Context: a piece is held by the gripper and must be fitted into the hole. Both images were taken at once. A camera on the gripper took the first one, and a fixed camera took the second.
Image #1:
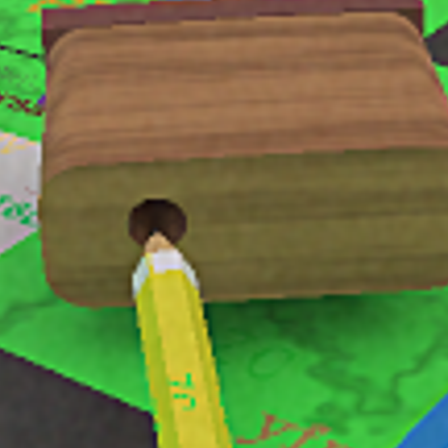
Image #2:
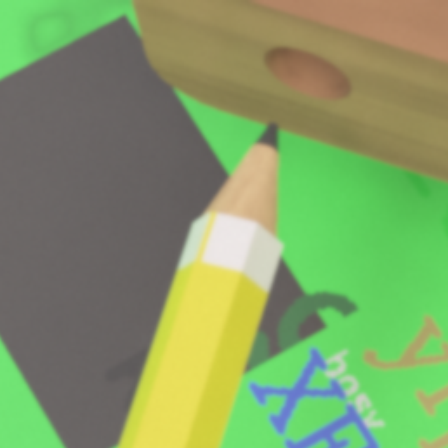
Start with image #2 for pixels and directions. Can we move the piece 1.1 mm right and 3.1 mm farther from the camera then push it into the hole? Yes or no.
No. Tilt the piece's rear end 4° left, pivoting on its leading end. Then make that move, and guide it straight in.
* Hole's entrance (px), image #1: (156,224)
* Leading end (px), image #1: (154,231)
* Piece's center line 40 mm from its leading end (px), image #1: (187,402)
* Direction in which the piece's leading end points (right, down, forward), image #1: [-0.04, -0.60, 0.80]
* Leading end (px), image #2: (273,124)
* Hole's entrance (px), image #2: (307,73)
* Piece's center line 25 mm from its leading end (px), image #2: (193,372)
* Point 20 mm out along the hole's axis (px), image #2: (232,258)
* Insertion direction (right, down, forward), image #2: [0.31, -0.89, 0.32]
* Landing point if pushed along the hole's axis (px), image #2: (302,55)
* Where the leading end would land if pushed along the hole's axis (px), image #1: (153,205)
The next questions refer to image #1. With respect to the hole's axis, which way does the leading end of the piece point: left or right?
Left
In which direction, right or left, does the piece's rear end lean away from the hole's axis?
Right
